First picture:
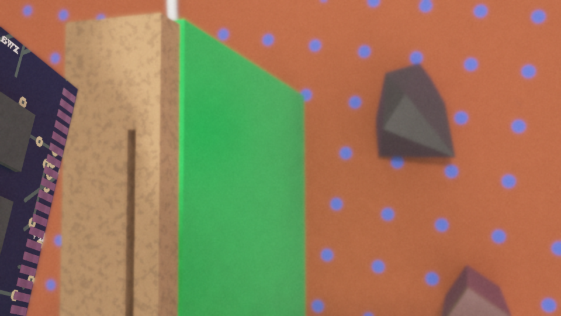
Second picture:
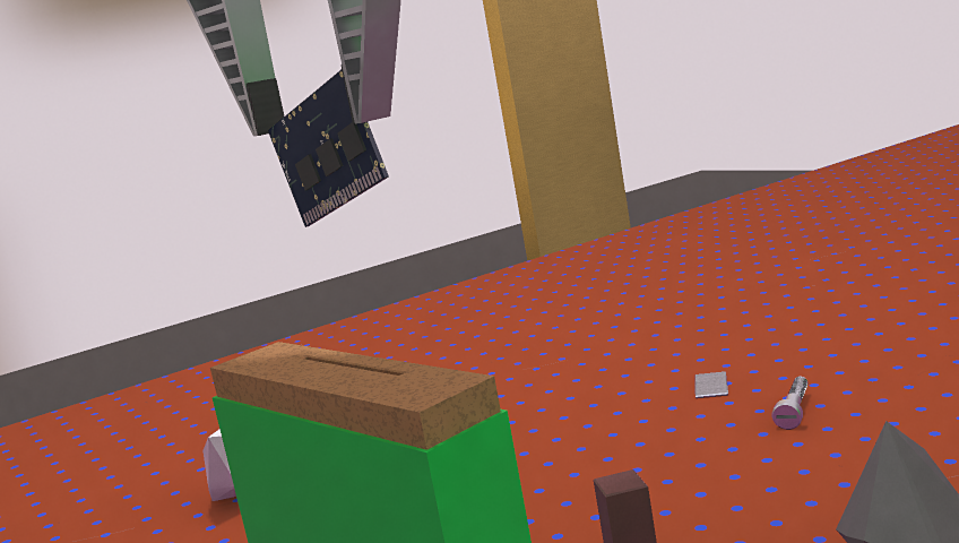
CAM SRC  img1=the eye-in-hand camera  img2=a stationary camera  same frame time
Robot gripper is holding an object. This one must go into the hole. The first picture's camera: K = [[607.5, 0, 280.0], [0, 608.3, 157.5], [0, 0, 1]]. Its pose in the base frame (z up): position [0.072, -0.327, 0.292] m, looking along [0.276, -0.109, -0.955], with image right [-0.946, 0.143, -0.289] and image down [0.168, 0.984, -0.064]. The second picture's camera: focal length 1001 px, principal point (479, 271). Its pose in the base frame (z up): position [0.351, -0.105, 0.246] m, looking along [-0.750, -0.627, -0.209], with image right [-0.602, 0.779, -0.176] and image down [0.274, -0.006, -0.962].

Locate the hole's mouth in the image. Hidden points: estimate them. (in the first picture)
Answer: (129, 233)

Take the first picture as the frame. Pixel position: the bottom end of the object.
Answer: (42, 229)

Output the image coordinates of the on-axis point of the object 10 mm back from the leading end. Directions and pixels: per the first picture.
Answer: (0, 211)

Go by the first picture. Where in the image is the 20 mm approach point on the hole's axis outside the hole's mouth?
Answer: (79, 238)

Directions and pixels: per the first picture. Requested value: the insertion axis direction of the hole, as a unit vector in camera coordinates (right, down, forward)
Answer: [0.29, 0.06, 0.96]

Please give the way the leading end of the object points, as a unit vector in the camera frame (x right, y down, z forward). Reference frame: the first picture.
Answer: [0.27, 0.36, 0.89]

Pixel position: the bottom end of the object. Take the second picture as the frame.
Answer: (344, 203)

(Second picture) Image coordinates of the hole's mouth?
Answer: (350, 364)

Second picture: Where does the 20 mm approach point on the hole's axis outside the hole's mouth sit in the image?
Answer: (336, 302)

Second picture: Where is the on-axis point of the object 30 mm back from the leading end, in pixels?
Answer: (309, 113)

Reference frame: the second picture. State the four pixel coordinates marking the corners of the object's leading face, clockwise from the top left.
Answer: (305, 227), (384, 178), (388, 177), (310, 225)

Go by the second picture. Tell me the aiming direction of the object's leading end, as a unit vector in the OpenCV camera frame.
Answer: [0.36, 0.93, -0.02]

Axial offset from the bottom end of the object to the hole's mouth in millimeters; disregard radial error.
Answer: 48 mm

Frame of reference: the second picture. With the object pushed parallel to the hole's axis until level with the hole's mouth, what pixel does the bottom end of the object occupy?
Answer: (375, 350)

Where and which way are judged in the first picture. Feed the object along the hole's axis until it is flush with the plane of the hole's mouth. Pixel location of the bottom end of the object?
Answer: (176, 219)

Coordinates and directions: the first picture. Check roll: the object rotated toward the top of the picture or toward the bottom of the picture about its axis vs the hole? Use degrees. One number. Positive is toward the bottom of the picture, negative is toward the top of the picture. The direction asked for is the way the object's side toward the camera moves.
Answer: 1

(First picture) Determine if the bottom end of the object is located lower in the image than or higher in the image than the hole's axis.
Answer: Higher

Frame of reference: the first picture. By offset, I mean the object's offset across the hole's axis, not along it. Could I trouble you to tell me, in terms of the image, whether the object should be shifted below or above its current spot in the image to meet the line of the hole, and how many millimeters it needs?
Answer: Below, 2 mm

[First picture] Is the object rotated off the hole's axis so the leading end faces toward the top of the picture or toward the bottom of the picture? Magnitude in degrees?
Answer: Down, 17°

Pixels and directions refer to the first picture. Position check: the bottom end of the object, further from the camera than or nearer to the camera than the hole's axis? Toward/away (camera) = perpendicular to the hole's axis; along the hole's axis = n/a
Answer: Nearer

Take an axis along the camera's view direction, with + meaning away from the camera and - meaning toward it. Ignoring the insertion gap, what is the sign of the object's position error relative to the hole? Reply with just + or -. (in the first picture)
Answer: -

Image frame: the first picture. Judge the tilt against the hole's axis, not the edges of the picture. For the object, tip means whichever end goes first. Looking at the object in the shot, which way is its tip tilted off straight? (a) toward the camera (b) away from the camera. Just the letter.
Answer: b

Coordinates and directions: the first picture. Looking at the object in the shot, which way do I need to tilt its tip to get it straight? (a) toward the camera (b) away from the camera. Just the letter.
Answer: a

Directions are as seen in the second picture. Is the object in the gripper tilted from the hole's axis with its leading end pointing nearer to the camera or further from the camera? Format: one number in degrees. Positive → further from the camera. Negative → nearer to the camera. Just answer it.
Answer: -15
